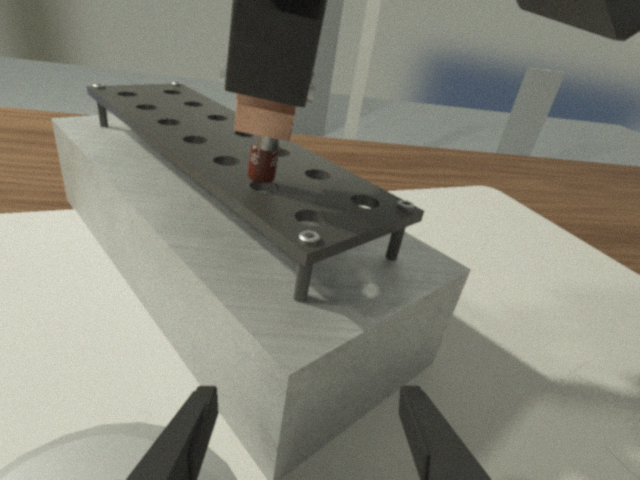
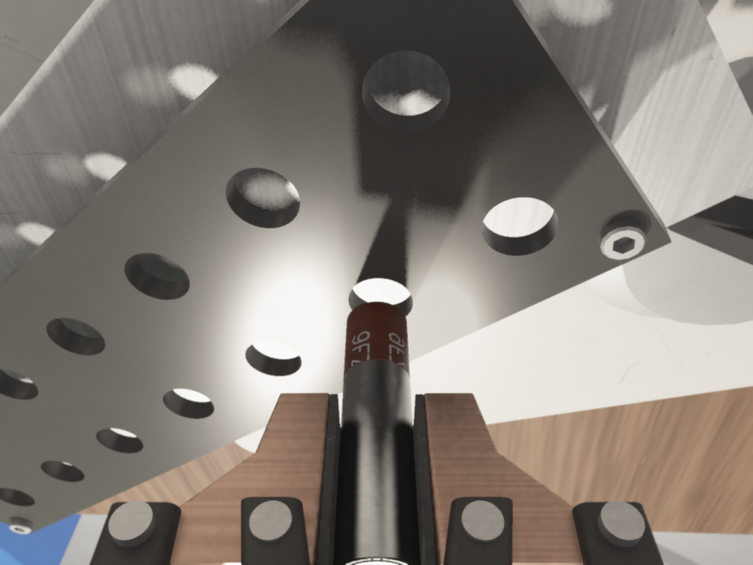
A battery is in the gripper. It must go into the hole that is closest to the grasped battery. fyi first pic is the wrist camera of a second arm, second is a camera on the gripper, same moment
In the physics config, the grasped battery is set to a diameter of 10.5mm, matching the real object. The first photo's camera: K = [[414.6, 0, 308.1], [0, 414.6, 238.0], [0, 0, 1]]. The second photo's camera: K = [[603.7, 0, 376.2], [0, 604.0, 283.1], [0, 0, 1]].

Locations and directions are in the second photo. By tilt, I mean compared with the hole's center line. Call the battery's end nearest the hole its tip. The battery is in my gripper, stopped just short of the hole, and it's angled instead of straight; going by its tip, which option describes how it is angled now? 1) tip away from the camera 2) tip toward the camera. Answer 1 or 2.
1
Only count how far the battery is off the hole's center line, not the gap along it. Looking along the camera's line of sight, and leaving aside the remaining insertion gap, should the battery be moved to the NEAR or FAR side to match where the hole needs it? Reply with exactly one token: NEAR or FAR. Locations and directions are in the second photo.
NEAR
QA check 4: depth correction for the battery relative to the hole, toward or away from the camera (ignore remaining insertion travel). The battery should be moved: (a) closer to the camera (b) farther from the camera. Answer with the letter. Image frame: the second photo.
a
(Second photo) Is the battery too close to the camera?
No.
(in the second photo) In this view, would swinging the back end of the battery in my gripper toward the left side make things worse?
No
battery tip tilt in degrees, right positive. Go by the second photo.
-4.1
